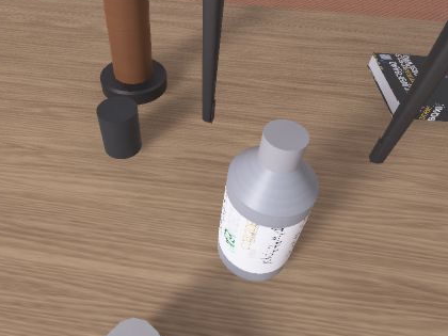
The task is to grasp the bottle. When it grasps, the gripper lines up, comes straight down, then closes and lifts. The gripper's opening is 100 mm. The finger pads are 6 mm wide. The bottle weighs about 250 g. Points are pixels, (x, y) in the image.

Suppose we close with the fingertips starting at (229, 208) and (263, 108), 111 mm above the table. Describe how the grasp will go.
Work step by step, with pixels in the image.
Way in: clear.
The fingers overlap it by 3 mm from their tips.
They meet a corner or a slope.
That's too steep for friction to hold.
Answer: It slips out as the fingers close.
